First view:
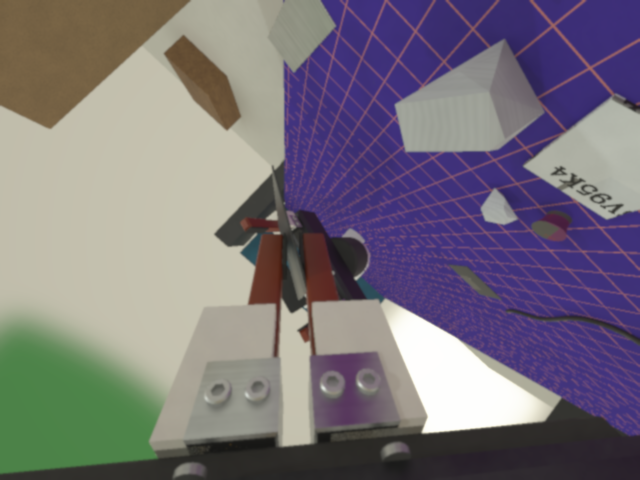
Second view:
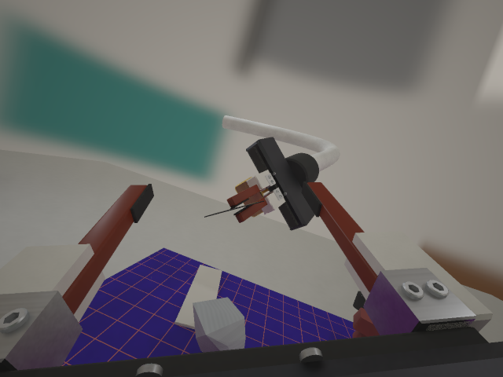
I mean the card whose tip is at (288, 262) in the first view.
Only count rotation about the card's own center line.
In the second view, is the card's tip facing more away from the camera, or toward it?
toward
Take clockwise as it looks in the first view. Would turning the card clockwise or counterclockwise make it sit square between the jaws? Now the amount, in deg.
clockwise, 14 degrees
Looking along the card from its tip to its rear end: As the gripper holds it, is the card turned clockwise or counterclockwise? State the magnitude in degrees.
clockwise, 14 degrees
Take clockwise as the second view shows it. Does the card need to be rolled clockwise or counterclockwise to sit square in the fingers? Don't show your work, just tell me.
counterclockwise
